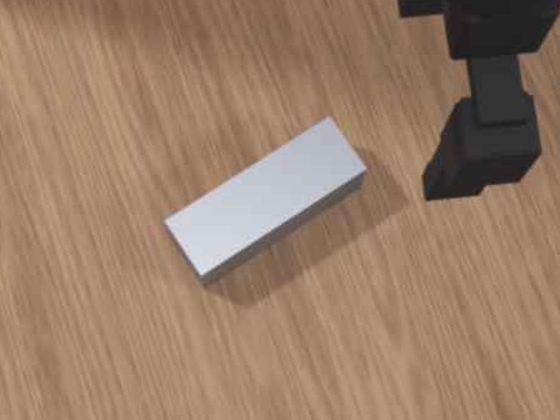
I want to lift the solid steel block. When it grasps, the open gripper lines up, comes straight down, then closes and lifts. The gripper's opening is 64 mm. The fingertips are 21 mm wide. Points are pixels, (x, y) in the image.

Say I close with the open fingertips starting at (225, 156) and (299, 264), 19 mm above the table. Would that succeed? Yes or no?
Yes
